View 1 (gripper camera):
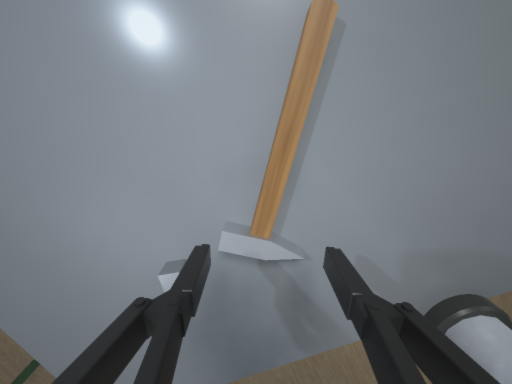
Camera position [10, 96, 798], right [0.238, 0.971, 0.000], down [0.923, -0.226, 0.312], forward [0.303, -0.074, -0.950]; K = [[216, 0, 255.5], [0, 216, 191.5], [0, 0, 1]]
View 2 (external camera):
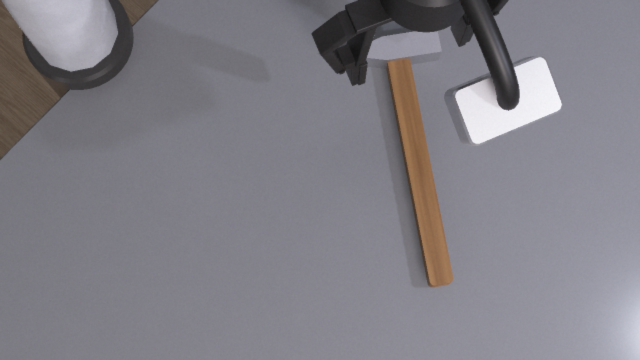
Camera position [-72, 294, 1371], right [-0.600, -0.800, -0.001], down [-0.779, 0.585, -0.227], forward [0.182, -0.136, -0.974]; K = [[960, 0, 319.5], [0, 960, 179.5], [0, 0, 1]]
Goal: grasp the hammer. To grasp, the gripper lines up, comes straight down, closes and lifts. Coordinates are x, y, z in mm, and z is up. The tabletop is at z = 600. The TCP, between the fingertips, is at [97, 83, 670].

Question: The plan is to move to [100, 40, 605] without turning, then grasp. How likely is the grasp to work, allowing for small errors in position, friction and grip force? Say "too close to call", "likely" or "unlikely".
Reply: unlikely

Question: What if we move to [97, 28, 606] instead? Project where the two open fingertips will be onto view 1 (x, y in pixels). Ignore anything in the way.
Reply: [170, 227] and [249, 229]

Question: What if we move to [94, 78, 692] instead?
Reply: [193, 273] and [325, 276]

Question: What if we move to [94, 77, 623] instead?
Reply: [214, 221] and [301, 223]

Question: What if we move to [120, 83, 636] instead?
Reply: [226, 252] and [315, 254]
